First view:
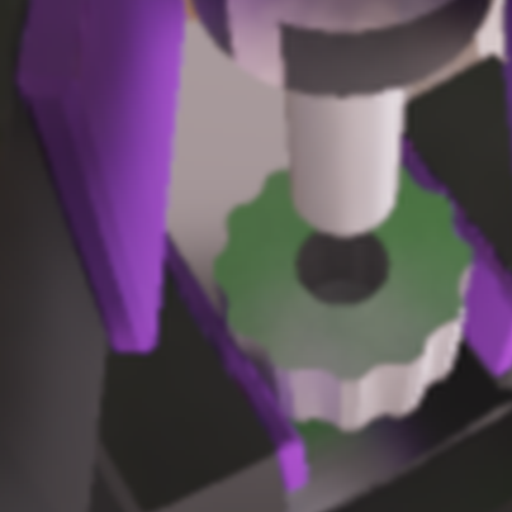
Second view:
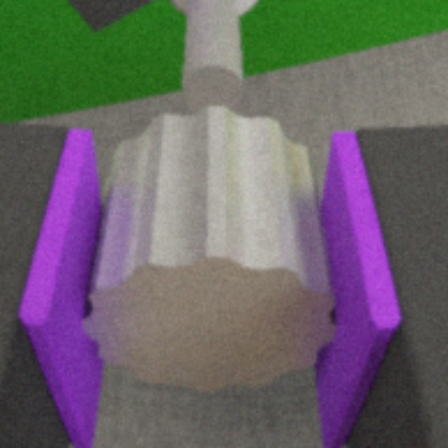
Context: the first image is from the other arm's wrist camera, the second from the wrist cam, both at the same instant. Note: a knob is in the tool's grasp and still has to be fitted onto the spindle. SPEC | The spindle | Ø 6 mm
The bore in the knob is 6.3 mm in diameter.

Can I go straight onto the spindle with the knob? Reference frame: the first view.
Yes. It's lined up and straight, so slide it straight on.
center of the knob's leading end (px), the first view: [342, 264]
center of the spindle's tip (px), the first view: [343, 188]
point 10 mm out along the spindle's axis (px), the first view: [343, 246]
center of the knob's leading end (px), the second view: [211, 188]
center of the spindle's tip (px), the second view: [212, 90]
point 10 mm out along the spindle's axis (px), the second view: [212, 158]
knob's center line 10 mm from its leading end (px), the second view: [210, 284]
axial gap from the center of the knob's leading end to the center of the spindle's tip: 13.7 mm
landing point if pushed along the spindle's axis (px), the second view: [212, 91]
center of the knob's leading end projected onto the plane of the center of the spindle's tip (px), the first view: [342, 187]
